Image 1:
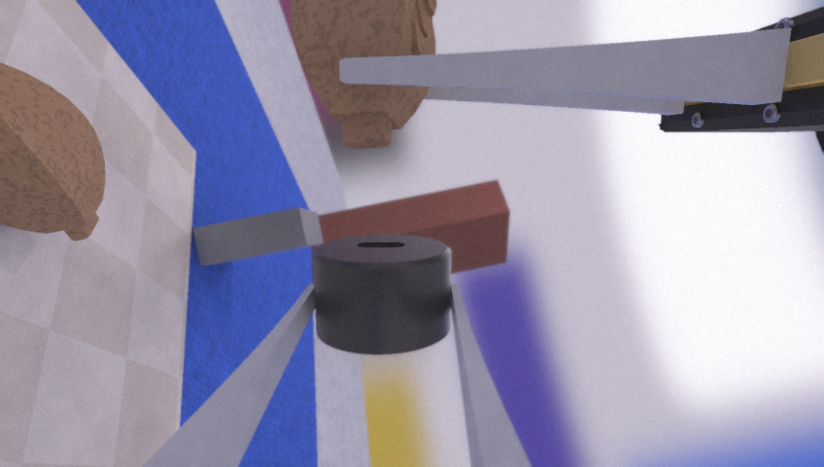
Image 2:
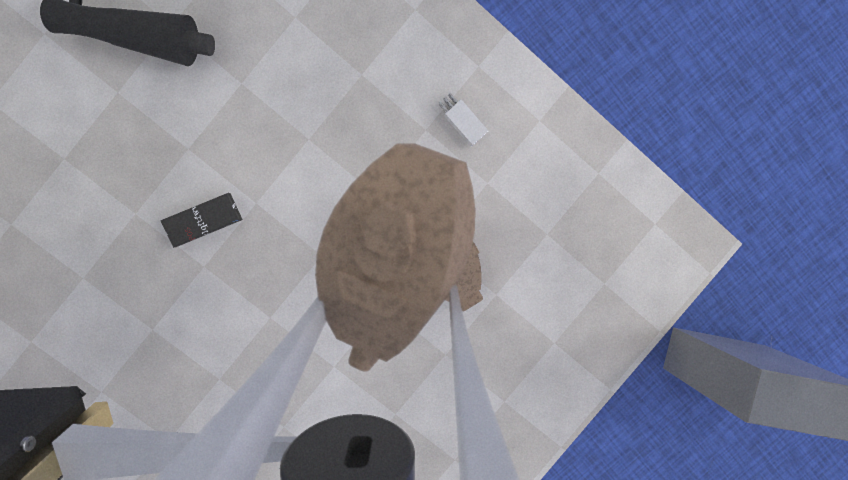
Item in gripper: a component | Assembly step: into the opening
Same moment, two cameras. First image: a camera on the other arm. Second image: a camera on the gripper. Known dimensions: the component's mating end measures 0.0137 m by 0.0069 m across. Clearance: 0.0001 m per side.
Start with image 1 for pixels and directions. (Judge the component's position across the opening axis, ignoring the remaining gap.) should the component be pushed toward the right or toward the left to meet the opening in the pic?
toward the right
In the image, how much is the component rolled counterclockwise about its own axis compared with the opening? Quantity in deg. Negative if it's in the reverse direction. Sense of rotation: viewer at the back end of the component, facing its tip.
-16
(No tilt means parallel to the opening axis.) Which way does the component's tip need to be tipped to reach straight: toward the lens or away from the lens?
Away from the lens, by 18°.
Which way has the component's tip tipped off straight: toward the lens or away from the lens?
Toward the lens, by 18°.
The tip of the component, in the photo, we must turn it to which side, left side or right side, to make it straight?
right
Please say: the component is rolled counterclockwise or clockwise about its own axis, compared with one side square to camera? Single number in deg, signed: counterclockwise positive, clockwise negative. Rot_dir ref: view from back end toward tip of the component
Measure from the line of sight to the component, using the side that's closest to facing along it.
-23
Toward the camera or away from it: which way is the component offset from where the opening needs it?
Away
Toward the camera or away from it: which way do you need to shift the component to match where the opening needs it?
Toward
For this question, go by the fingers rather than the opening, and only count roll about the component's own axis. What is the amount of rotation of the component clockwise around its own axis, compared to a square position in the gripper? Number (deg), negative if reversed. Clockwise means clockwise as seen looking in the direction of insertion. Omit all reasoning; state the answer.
+16
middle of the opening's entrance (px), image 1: [381, 244]
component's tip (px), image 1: [366, 144]
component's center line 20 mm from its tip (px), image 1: [368, 78]
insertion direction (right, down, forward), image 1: [0.00, 0.98, 0.19]
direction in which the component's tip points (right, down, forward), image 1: [-0.01, 0.99, -0.12]
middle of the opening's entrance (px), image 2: [358, 451]
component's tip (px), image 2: [365, 358]
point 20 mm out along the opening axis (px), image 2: [356, 393]
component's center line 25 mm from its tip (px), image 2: [390, 283]
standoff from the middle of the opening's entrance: 29.1 mm
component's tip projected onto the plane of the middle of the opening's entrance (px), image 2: [367, 442]
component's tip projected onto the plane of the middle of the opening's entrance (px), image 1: [369, 243]
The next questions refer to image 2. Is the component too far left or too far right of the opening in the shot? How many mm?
Right, 2.8 mm
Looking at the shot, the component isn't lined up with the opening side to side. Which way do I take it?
Left
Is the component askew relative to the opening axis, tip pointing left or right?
left
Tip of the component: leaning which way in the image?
Left
